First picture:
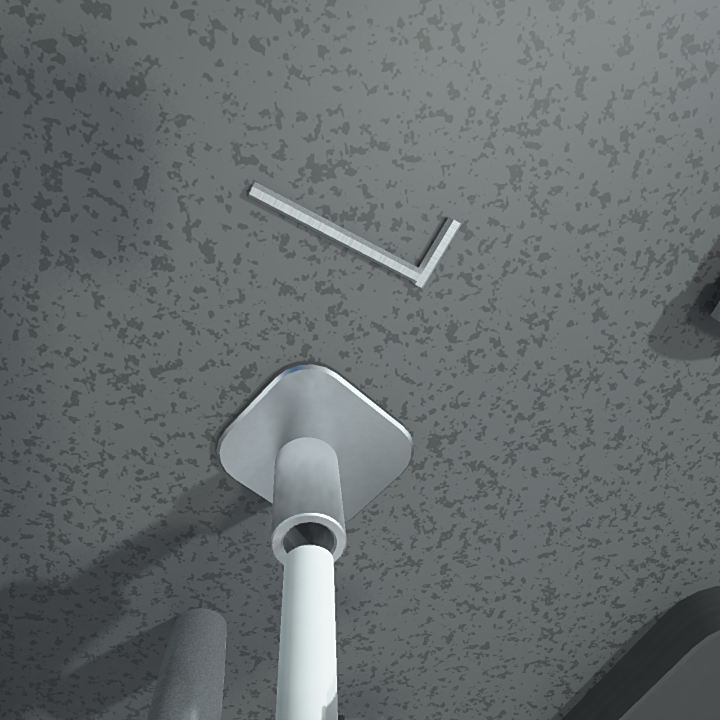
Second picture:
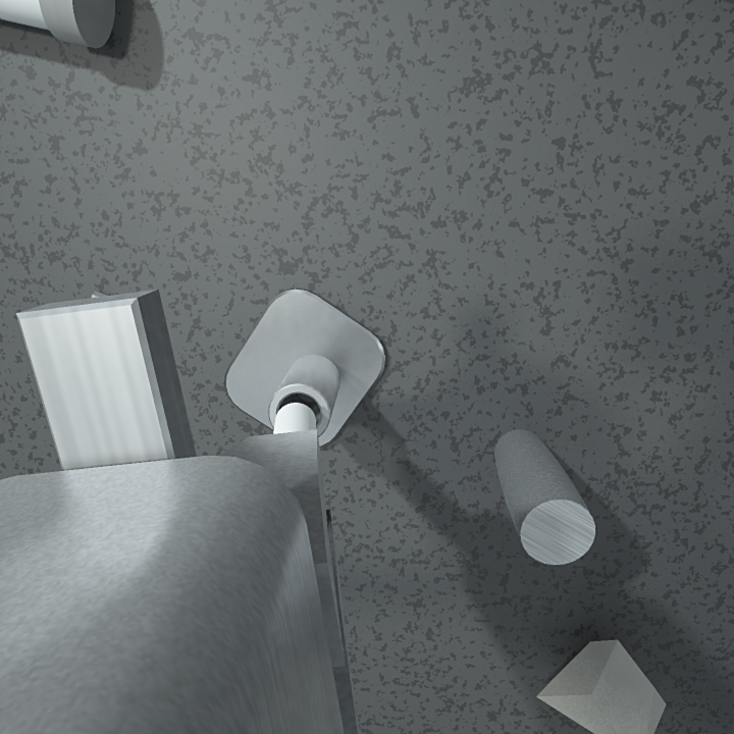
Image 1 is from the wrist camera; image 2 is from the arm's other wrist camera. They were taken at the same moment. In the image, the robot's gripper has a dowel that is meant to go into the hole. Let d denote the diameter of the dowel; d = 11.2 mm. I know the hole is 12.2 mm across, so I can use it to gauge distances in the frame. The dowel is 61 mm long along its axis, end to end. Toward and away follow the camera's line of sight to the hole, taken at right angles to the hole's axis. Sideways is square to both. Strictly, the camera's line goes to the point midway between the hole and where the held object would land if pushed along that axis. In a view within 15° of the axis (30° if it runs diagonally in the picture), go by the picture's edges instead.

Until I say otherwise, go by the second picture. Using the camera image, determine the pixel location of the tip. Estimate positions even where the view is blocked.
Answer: x=295, y=420

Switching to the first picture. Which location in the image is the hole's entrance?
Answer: x=308, y=544

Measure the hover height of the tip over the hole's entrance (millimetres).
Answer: 5

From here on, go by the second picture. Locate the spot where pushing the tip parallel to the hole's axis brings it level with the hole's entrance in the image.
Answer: x=298, y=414

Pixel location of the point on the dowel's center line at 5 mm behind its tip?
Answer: x=295, y=427

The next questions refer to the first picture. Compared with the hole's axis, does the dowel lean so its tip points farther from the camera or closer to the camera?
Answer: closer

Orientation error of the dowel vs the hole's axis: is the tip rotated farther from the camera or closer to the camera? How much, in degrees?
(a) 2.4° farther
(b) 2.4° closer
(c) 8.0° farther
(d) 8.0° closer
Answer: d

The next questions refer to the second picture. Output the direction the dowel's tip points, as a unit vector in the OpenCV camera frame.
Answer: [-0.10, -0.29, 0.95]

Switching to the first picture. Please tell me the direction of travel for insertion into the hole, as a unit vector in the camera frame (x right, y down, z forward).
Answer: [-0.10, -0.42, 0.90]

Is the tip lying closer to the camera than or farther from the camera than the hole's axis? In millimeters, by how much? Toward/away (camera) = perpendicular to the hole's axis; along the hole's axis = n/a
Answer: 0 mm

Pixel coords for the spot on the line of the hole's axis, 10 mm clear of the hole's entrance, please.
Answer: x=309, y=575

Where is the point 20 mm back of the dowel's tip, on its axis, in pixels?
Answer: x=307, y=640

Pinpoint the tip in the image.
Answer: x=309, y=558

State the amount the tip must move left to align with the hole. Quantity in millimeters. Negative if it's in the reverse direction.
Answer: 0

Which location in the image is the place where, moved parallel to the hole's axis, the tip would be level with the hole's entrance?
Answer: x=308, y=543

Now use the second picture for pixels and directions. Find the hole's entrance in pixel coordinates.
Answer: x=299, y=414

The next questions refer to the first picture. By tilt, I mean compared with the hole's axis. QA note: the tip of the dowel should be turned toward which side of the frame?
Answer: Left

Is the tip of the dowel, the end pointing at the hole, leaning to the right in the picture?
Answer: Yes
